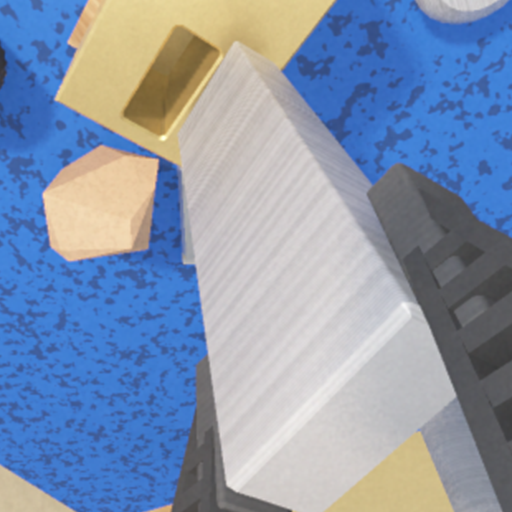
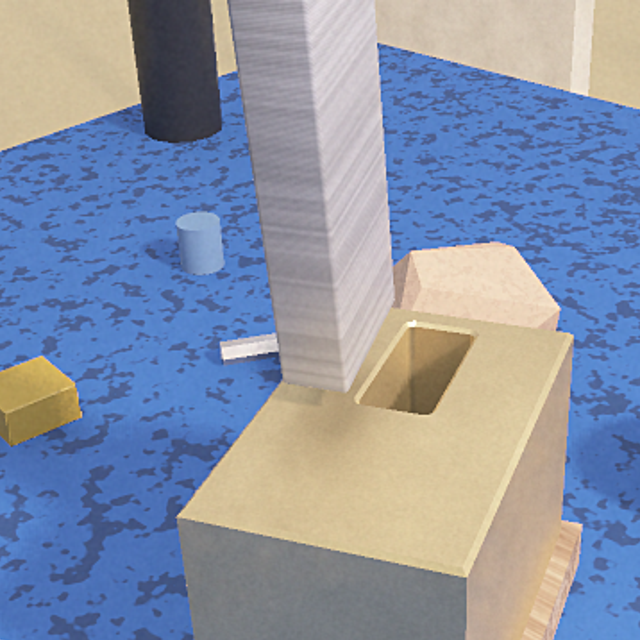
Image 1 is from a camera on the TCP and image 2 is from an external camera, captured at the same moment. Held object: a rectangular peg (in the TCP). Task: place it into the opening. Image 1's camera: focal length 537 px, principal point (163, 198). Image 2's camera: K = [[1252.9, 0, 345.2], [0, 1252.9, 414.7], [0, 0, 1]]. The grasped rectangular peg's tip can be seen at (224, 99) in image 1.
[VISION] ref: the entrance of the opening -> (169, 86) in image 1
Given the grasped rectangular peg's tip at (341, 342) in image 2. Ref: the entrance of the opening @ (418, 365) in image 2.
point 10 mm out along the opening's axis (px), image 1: (168, 98)
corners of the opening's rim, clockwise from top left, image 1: (177, 25), (222, 53), (162, 139), (120, 116)
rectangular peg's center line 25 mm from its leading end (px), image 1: (235, 126)
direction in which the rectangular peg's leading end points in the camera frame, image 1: [-0.03, -0.48, 0.88]
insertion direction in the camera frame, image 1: [0.03, -0.59, 0.81]
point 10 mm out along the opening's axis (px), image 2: (418, 329)
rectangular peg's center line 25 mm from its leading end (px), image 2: (331, 255)
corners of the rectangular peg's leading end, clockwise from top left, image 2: (337, 296), (390, 303), (344, 393), (288, 384)
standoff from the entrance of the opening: 8.7 mm
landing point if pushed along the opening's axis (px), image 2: (342, 373)
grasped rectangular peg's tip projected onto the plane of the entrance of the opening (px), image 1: (223, 88)

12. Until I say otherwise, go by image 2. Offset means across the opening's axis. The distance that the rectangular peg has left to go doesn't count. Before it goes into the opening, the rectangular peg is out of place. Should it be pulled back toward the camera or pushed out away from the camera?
Pushed out

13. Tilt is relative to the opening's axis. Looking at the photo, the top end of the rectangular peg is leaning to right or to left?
left

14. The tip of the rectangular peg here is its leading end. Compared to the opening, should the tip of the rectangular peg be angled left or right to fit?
Left.

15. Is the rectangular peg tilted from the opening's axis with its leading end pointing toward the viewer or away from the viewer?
away

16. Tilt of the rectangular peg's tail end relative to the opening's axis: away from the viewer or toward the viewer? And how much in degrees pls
toward, 8°

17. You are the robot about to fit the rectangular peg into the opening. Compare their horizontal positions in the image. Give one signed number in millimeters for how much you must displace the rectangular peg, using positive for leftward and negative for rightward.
-18.6 mm

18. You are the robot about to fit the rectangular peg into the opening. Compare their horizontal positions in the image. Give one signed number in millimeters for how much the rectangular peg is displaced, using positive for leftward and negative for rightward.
+18.6 mm

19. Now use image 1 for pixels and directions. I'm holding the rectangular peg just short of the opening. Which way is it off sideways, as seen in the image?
Right.

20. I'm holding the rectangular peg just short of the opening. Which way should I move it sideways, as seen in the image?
Left.
